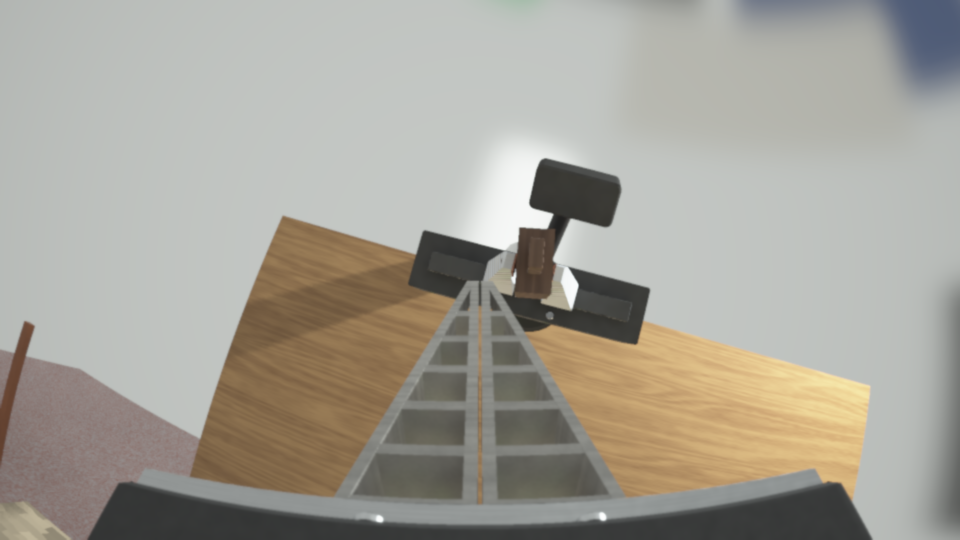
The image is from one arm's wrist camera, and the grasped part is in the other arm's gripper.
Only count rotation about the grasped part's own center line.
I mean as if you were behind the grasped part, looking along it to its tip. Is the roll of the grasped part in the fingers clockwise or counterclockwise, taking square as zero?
Clockwise
